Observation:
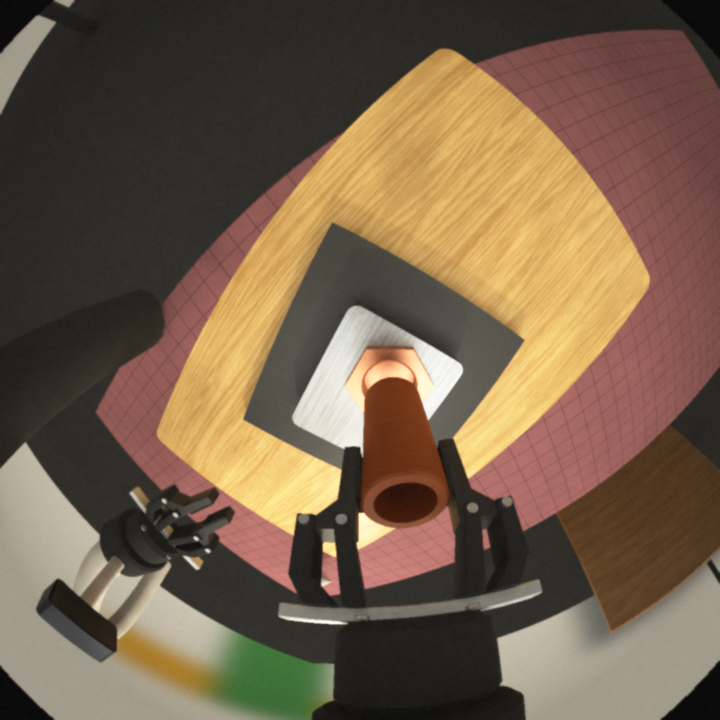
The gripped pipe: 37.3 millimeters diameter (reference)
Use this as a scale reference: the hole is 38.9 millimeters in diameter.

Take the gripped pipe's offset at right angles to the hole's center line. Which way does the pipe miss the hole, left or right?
right

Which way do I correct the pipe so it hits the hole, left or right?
left

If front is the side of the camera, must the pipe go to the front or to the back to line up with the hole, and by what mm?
To the back, 2.8 mm.

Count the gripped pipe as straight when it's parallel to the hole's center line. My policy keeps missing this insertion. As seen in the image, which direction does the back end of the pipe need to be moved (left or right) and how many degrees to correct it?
Left, 3 degrees

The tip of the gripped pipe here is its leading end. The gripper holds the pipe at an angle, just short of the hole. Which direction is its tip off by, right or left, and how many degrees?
Left, 3 degrees
